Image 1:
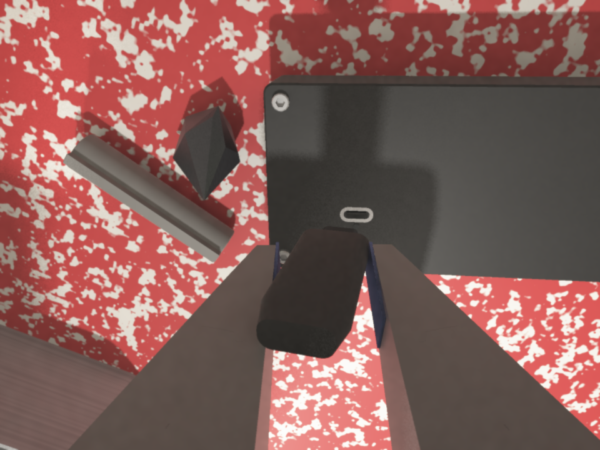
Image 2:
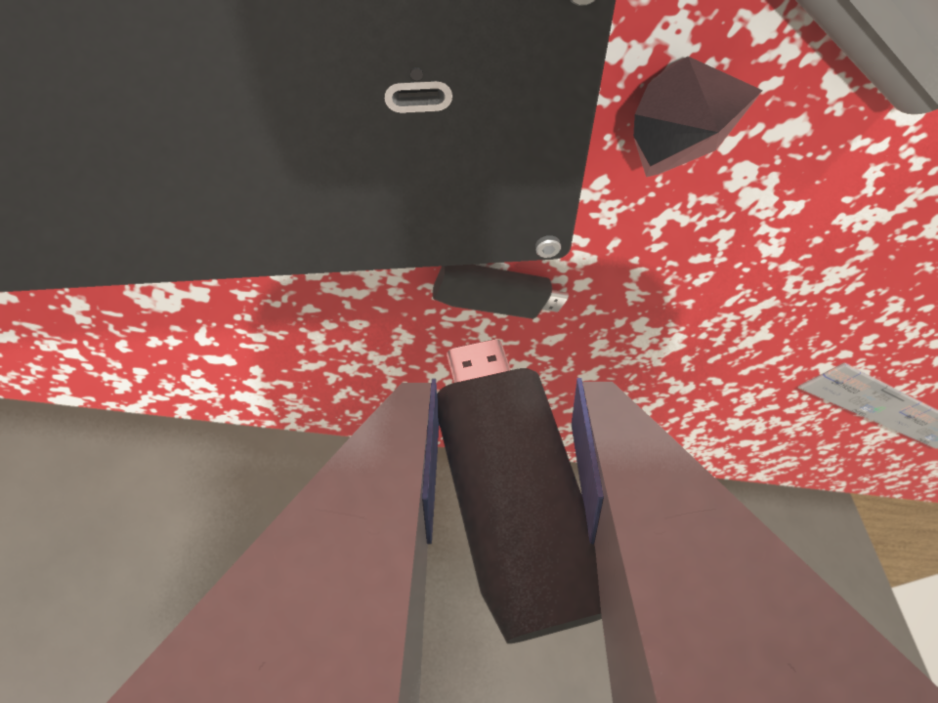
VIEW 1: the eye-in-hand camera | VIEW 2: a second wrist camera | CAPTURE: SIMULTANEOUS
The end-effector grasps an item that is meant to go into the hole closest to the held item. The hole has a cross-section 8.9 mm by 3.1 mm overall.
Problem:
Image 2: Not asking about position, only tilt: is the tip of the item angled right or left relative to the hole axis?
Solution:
left
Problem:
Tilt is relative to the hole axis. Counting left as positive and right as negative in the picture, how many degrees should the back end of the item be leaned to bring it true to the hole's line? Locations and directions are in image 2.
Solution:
10°
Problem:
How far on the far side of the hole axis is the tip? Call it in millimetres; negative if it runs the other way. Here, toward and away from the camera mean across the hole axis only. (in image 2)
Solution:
13.7
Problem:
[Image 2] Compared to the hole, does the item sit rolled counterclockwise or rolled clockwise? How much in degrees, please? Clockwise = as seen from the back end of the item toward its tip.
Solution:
counterclockwise, 1°
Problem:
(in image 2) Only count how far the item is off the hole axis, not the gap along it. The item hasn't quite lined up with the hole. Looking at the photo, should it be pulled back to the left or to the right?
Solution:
It should be pulled back to the left.
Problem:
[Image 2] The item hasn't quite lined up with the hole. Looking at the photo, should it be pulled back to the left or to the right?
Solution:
It should be pulled back to the left.
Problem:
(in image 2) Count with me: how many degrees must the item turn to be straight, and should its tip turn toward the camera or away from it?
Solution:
2 degrees, away from the camera.
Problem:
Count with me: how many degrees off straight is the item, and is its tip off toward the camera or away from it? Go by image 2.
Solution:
2 degrees, toward the camera.
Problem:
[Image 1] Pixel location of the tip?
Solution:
(340, 231)
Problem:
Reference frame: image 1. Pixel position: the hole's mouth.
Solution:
(356, 214)
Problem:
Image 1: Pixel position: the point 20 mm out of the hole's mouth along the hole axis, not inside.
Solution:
(358, 241)
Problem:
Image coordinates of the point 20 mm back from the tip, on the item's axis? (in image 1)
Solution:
(322, 273)
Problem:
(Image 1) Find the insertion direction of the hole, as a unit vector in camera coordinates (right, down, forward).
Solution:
[0.09, -0.42, 0.90]
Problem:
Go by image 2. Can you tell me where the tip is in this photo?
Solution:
(473, 347)
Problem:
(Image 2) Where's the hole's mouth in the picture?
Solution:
(418, 97)
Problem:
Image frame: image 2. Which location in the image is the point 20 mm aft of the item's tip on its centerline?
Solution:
(511, 471)
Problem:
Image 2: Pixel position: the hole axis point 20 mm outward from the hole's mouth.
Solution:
(422, 177)
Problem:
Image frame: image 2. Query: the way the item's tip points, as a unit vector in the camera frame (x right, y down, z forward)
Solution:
[-0.24, -0.82, 0.53]
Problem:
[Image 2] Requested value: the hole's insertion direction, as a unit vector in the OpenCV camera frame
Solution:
[-0.07, -0.82, 0.56]
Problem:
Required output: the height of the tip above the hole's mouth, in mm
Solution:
41.8 mm
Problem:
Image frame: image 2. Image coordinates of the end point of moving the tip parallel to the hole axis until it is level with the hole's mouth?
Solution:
(456, 161)
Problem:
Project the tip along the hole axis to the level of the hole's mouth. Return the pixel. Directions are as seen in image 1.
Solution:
(340, 176)
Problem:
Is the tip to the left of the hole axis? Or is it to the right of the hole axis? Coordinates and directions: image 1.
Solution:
left
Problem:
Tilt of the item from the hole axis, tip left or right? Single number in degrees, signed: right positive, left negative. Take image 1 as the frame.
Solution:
9
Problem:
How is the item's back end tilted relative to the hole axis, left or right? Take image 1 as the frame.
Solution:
left
